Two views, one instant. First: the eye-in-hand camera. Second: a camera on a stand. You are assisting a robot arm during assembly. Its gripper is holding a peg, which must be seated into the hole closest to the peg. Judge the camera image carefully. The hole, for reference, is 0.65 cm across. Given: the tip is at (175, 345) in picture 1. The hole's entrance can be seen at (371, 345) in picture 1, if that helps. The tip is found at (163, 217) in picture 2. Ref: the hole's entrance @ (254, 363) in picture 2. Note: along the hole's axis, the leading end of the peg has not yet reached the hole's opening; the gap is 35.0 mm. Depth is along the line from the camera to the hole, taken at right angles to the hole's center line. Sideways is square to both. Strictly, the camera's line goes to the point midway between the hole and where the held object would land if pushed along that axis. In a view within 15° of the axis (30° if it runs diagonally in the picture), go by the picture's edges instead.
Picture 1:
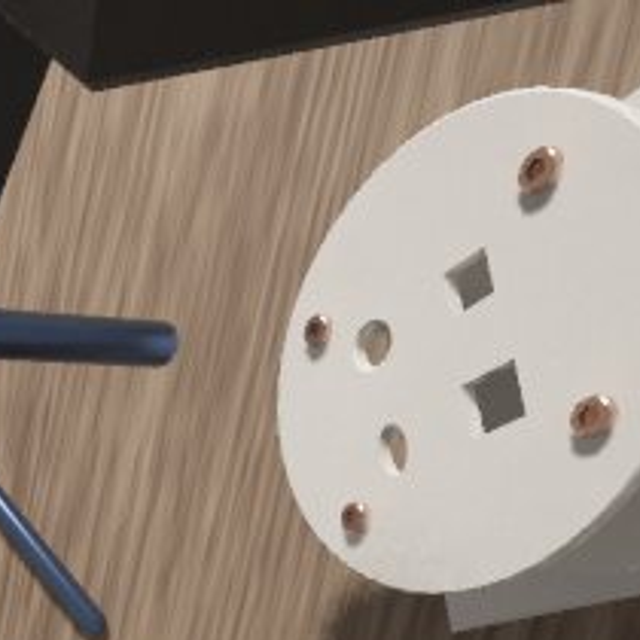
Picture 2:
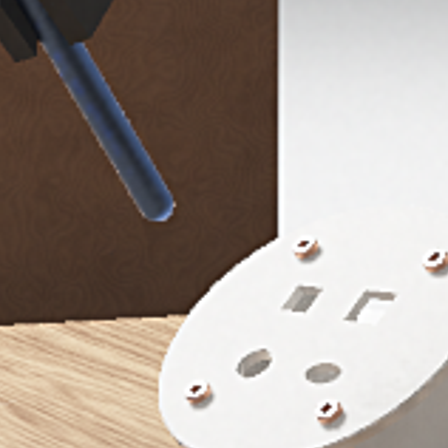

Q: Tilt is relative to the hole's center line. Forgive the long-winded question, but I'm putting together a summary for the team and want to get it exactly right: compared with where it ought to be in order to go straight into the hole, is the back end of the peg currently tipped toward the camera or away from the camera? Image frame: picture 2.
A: Away

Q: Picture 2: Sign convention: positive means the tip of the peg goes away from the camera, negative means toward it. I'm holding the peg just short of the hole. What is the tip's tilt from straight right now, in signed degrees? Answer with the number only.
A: -4

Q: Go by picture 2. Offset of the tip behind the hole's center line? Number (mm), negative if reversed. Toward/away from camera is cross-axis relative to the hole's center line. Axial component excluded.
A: 0

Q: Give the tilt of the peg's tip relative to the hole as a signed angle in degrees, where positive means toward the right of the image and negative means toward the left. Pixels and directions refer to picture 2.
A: -2°

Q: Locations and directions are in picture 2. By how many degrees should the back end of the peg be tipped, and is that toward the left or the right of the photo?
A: 2°, toward the left.

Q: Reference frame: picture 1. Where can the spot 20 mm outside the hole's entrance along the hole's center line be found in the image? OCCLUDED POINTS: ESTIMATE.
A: (262, 347)

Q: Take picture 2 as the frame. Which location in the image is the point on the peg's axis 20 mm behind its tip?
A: (109, 124)

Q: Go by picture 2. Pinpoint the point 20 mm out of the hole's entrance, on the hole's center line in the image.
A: (203, 282)

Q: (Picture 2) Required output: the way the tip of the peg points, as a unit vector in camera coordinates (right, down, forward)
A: [0.42, 0.74, 0.53]

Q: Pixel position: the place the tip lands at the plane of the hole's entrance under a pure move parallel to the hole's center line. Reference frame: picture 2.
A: (254, 361)

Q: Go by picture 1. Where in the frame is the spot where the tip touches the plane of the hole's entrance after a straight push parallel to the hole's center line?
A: (374, 342)

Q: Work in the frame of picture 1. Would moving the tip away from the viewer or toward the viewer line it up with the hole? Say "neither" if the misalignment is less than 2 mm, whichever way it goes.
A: neither

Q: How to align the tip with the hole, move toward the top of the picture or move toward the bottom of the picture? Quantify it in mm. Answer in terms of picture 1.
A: 0 mm
